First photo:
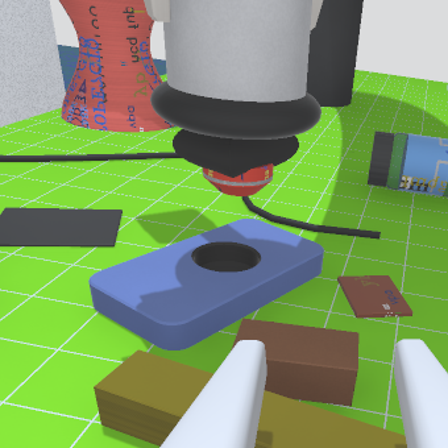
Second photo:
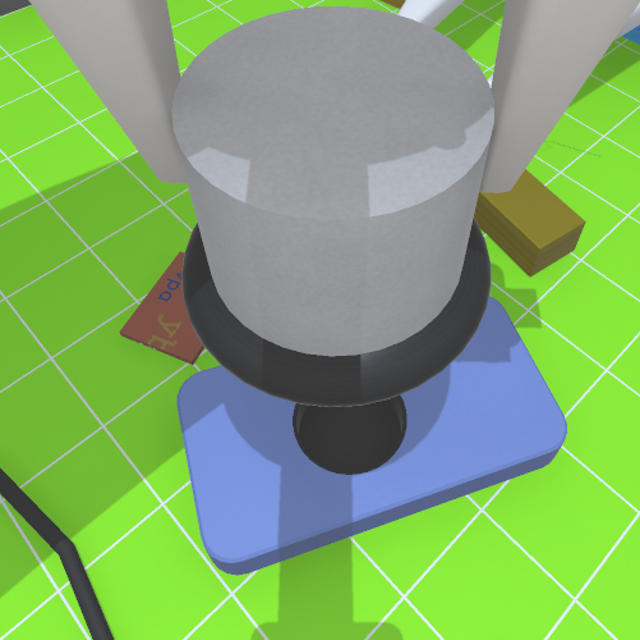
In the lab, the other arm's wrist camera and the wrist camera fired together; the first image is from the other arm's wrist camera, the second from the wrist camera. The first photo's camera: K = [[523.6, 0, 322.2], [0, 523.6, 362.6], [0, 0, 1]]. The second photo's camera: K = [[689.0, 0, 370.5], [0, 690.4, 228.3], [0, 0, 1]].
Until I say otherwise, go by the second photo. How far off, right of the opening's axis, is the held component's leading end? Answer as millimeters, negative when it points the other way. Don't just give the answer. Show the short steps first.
Bottom at [339, 340], opening at [350, 417]
Gap along the axis ≈ 29.2 mm
Pushed straight in, it lands at [340, 399]
Its miss has a component of 9.7 px left
Scale that way ≈ 3.96 px/mm
Offset = 9.7 / 3.96 = 2.4 mm
=> -2.4
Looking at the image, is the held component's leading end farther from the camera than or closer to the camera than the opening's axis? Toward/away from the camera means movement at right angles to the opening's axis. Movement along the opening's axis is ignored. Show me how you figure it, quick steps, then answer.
The second photo: bottom at [339, 340], opening at [350, 417]
The first photo: bottom at [238, 189], opening at [226, 256]
Let g be the gap along the axis, d the offset away from the second photo's camera, and s the offset to the right in the second photo
s ≈ -2.4 mm
In the second photo it looks 16.6 mm out along the axis: 0.41 g + 0.91 d + 0.01 s = 16.6
In the first photo it looks 24.9 mm out along the axis: 0.9 g - 0.38 d - 0.21 s = 24.9
Solving: g = 29.3 mm, d = 5.1 mm
=> farther
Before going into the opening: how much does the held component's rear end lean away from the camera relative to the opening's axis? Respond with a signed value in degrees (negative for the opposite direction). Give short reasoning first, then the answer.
If it were straight, the held component would be seen about 31° from end-on
It's seen about 30° from end-on
Its rear end leans 31 - 30 = 1° closer to the camera, so its bottom points farther from the camera
=> -1
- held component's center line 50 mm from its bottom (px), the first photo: [238, 34]
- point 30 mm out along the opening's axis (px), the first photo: [226, 183]
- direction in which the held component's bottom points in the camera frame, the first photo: [-0.10, 0.80, 0.59]
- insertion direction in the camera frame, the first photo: [-0.10, 0.80, 0.60]
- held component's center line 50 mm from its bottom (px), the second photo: [336, 187]
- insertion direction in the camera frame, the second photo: [-0.03, 0.64, 0.77]
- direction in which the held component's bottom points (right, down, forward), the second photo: [-0.03, 0.63, 0.77]
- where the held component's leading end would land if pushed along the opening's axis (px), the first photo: [237, 259]
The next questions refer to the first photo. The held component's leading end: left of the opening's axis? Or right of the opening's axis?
right
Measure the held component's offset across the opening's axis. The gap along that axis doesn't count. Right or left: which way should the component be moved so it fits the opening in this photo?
left
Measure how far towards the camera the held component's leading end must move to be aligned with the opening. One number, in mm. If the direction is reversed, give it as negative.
-3.1
